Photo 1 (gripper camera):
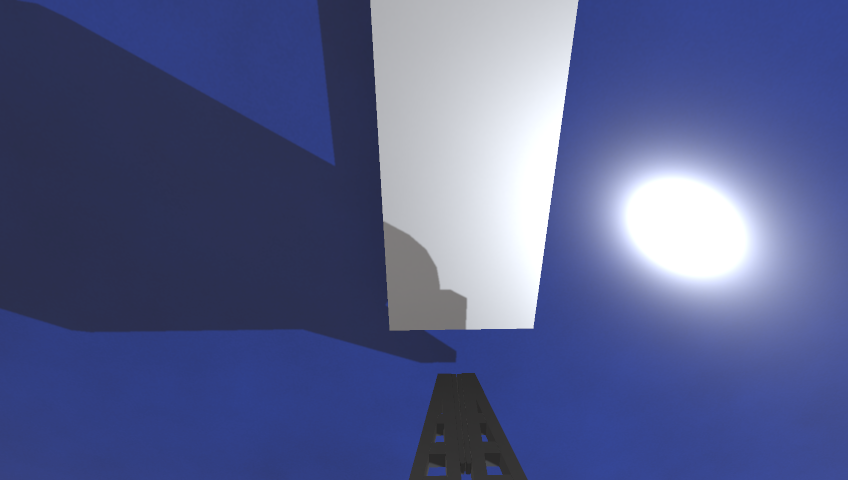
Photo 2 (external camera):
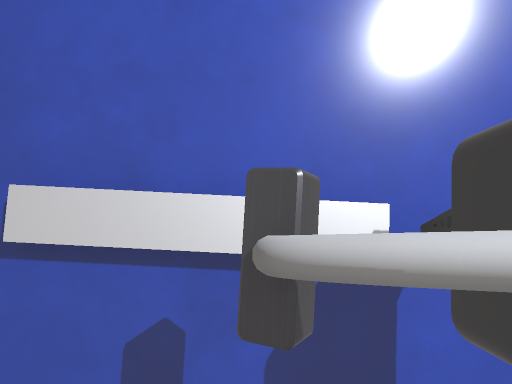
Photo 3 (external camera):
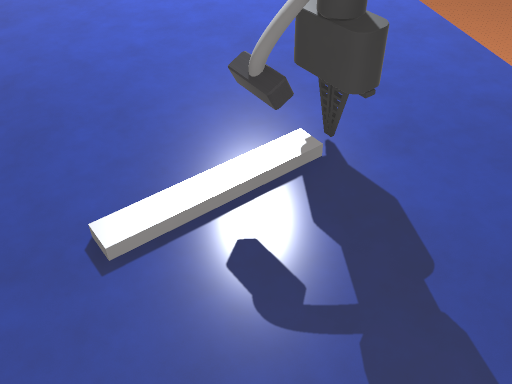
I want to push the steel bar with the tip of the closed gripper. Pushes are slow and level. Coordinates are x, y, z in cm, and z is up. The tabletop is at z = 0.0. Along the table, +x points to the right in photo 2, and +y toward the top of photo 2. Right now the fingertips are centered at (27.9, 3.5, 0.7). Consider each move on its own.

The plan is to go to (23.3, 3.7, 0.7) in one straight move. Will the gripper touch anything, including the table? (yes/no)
yes

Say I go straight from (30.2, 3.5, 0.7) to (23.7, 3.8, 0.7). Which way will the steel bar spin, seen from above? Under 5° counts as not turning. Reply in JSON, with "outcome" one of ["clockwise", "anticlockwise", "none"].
{"outcome": "none"}

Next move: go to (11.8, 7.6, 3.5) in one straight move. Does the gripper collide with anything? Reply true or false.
true

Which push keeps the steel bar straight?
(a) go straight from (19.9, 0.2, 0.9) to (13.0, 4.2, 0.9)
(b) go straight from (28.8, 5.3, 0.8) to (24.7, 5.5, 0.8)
(b)

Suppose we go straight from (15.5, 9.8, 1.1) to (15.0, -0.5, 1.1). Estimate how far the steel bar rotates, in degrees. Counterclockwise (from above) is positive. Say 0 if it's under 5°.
-31

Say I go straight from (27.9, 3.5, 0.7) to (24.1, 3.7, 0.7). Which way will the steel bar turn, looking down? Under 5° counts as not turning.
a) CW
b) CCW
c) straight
c

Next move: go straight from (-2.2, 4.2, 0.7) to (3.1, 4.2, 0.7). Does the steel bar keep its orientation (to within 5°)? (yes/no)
yes
